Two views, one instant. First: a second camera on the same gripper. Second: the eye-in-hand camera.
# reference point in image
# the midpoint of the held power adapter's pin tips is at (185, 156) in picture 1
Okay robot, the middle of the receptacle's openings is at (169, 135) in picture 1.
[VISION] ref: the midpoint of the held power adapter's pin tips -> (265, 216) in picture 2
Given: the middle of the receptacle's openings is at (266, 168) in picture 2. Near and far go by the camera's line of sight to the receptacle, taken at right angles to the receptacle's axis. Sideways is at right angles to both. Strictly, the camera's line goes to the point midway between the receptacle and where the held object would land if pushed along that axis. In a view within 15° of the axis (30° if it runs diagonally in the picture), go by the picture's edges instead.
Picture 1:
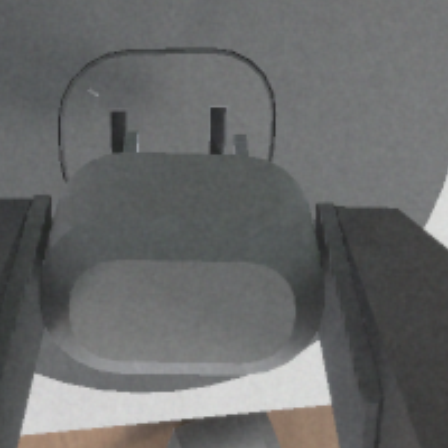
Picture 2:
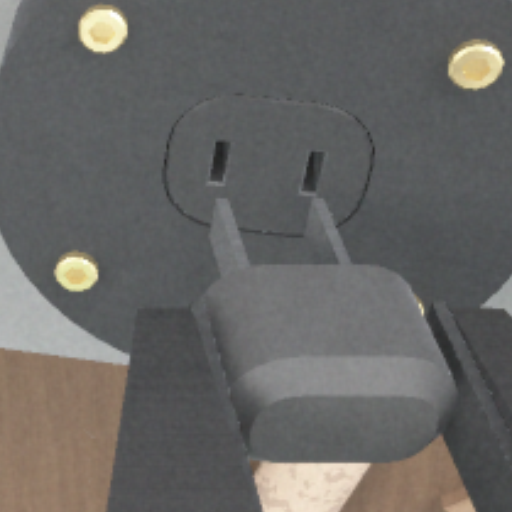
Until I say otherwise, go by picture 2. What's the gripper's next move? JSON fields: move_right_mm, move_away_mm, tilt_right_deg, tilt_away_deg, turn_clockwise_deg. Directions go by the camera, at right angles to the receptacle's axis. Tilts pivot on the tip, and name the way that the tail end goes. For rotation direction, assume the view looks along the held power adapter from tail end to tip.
{"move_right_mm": 0.2, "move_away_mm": -0.9, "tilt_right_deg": -12, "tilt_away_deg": -2, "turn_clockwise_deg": 0}

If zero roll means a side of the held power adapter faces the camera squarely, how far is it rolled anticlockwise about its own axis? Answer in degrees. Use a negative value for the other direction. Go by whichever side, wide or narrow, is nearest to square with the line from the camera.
-25
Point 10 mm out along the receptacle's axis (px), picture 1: (185, 163)
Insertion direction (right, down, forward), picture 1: [-0.27, -0.45, 0.85]
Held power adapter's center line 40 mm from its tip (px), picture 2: (342, 426)
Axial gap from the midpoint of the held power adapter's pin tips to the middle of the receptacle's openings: 10 mm
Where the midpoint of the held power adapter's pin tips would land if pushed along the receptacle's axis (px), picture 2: (264, 173)
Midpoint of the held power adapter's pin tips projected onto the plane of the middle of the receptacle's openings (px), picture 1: (169, 128)
